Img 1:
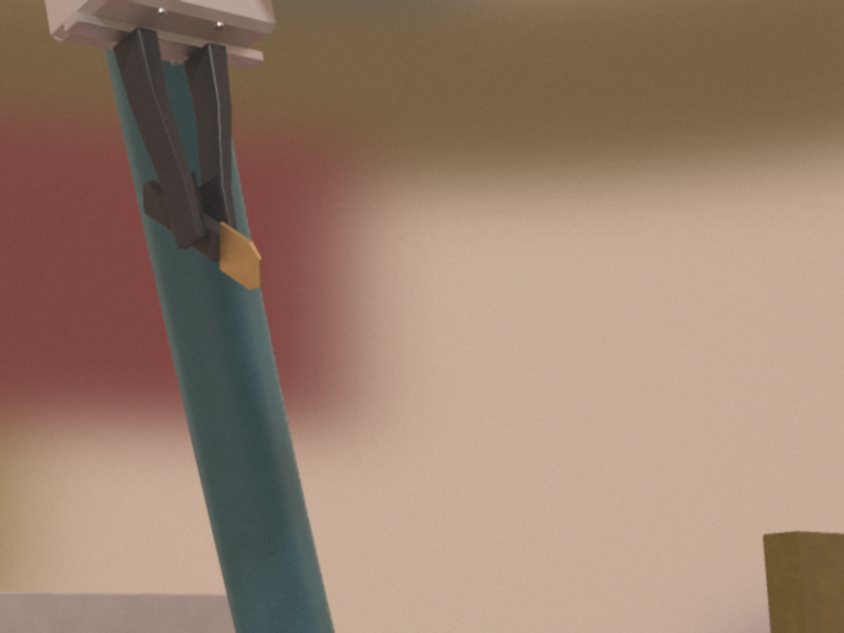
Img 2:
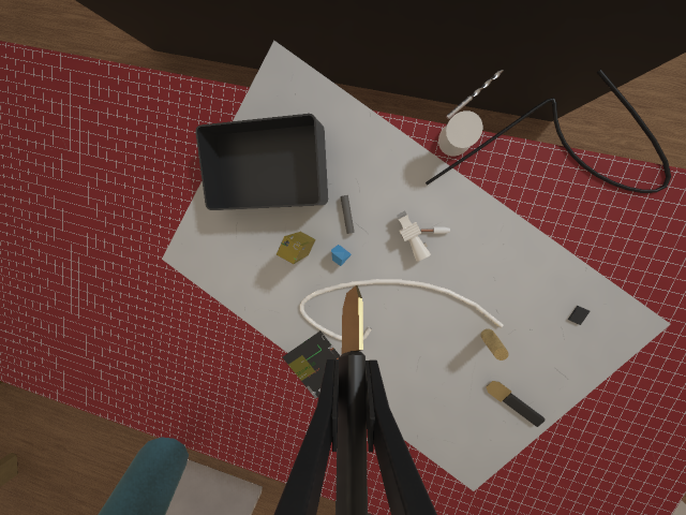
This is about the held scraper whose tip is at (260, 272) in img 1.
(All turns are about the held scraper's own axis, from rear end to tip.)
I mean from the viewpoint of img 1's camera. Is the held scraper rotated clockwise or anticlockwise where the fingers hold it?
anticlockwise

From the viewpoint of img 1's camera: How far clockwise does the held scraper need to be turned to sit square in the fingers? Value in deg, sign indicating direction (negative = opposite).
19.4

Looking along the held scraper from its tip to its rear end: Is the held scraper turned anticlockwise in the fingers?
yes
